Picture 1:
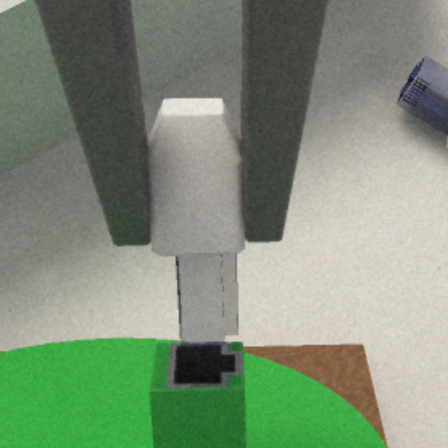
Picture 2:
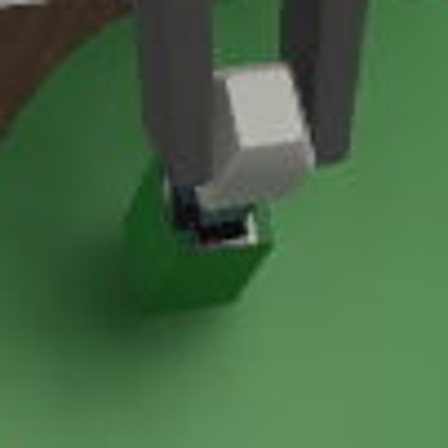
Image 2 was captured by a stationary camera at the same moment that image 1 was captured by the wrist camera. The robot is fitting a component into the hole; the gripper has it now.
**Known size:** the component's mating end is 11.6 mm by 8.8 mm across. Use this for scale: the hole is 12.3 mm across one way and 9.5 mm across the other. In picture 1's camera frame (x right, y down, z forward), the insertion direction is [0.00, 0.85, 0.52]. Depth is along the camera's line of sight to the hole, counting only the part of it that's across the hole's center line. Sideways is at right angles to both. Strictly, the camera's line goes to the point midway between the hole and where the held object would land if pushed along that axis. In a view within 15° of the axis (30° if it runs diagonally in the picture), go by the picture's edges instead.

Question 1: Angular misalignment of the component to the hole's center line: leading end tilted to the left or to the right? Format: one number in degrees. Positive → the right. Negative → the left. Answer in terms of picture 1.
0
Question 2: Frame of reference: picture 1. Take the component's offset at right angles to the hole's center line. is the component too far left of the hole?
no
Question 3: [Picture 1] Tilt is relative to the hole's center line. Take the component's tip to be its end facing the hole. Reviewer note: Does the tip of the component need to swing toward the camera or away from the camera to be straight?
The tip needs to swing 2° away from the camera.
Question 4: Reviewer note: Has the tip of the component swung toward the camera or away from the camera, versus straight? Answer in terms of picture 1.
The tip has swung 2° toward the camera.
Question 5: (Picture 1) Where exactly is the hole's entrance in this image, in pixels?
(198, 364)
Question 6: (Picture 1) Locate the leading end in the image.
(202, 330)
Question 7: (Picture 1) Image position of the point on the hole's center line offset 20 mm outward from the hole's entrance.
(192, 246)
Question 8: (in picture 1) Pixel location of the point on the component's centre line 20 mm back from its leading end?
(197, 205)
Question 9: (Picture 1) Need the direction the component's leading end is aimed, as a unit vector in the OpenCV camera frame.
[0.00, 0.87, 0.49]
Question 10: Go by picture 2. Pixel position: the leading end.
(215, 182)
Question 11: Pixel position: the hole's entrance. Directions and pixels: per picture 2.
(215, 198)
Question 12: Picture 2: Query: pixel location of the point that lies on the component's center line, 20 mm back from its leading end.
(243, 140)
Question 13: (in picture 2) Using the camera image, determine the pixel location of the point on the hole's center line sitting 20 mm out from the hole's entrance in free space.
(240, 153)
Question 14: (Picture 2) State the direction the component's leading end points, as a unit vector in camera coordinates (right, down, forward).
[-0.24, 0.07, 0.97]
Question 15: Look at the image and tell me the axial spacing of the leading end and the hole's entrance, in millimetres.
6.3
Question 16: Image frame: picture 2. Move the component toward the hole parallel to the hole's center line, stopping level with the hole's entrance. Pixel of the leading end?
(208, 195)
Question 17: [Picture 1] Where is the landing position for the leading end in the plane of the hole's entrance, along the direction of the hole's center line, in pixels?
(204, 365)
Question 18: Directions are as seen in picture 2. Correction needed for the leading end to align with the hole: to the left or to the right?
Right
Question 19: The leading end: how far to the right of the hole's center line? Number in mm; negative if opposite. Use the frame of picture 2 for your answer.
-1.0
